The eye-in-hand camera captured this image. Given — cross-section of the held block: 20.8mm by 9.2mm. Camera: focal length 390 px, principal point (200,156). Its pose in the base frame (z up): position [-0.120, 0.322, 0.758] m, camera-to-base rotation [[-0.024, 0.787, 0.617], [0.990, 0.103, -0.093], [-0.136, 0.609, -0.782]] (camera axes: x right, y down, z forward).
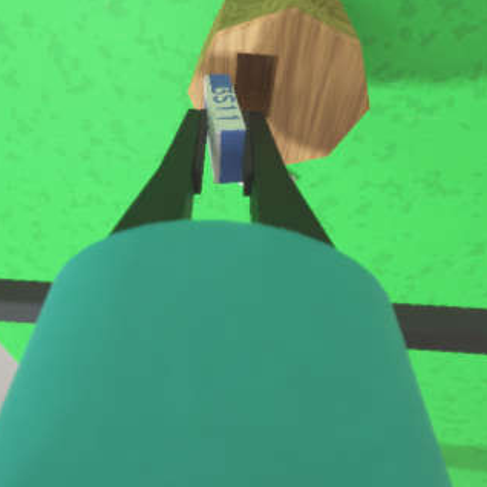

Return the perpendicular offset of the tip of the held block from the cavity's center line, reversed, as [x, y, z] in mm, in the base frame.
[-5.2, 14.3, 0.0]

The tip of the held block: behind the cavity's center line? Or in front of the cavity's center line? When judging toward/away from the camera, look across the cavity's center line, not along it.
behind

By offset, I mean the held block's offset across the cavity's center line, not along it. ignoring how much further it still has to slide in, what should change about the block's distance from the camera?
make it closer

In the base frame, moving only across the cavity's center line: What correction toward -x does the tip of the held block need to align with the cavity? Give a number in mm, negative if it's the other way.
5.2

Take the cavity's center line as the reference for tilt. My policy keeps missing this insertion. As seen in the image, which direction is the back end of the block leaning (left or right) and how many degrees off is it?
Right, 12 degrees

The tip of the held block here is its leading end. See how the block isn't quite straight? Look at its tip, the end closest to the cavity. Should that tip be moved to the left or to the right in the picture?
Right

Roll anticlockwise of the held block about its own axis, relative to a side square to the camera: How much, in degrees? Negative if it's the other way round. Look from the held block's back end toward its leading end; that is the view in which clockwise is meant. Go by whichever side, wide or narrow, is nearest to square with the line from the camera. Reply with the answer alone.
-12

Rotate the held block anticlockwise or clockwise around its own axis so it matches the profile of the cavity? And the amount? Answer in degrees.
clockwise, 2 degrees

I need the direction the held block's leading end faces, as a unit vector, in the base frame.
[0.03, -0.21, -0.98]

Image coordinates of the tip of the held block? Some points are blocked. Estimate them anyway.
(215,98)

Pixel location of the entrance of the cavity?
(253,88)

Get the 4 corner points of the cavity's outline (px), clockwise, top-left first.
(237,53), (278,57), (268,119), (231,115)

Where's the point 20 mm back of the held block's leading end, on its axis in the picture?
(221,125)

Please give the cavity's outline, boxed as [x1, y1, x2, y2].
[231, 53, 278, 119]

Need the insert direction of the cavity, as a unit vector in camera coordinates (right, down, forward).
[0.14, -0.61, 0.78]

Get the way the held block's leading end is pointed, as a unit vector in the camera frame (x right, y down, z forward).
[-0.08, -0.60, 0.80]

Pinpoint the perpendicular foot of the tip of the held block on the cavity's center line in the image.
(253,89)

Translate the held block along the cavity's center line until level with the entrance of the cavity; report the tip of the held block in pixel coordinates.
(216,96)

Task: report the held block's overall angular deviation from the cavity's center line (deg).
12 degrees
